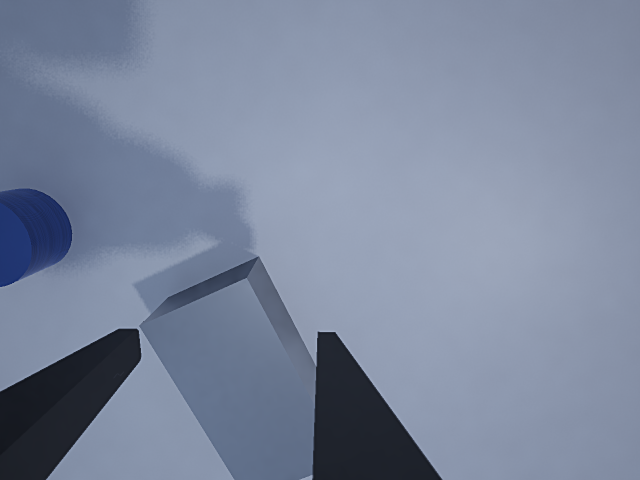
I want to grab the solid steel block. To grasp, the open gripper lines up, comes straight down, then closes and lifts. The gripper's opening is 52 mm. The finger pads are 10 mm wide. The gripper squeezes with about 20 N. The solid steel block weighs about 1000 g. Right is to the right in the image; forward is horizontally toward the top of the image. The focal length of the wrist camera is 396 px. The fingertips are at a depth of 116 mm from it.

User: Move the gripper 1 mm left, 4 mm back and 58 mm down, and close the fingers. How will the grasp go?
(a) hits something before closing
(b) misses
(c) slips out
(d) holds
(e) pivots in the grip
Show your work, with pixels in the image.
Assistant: Open fingertips: [198, 287] and [317, 289]
Their height above the table: 9 mm
Way in: a finger hits the solid steel block at [183, 315].
Answer: a

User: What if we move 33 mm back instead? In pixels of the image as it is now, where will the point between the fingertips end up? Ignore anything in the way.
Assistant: [234, 439]

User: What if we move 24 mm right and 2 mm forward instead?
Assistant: [310, 339]
